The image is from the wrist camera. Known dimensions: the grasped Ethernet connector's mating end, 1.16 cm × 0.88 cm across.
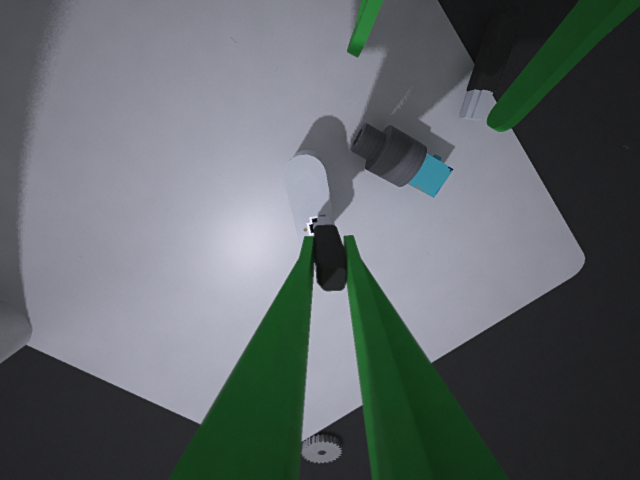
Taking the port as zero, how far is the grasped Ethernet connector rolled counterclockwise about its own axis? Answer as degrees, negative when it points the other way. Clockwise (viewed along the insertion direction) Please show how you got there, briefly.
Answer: Across its tip, its midline runs from (315, 226) to (331, 226)
Matched to the port, that would run from (315, 227) to (330, 224)
So it's rolled about 11° clockwise
Answer: -11
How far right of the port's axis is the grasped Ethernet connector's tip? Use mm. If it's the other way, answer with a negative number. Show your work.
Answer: Tip at (323, 226), port at (319, 227)
Gap along the axis ≈ 5.9 mm
Pushed straight in, it lands at (322, 222)
Its miss has a component of 3.6 px right
Scale that way ≈ 1.69 px/mm
Offset = 3.6 / 1.69 = 2.1 mm
Answer: 2.1
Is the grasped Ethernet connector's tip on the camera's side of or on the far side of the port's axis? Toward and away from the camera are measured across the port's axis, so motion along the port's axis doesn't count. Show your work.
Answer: Tip at (323, 226), port at (319, 227)
Gap along the axis ≈ 5.9 mm
Pushed straight in, it lands at (322, 222)
Its miss has a component of 4.6 px towards the camera
Scale that way ≈ 1.58 px/mm
Offset = 4.6 / 1.58 = 2.9 mm
Answer: Camera's side
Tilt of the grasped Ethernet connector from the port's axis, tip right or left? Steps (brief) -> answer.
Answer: Tip at (323, 226)
50 mm back along its center line: (332, 275)
If it were straight, that would be at (326, 276)
The difference has a component of 6.1 px right
At about 2.73 px/mm, that's 6.1 / 2.73 = 2.2 mm
Its tail end leans asin(2.2 / 50) = 3° that way, so its tip points left
Answer: Left
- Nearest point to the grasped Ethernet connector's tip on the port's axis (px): (319, 231)
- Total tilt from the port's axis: 3 degrees
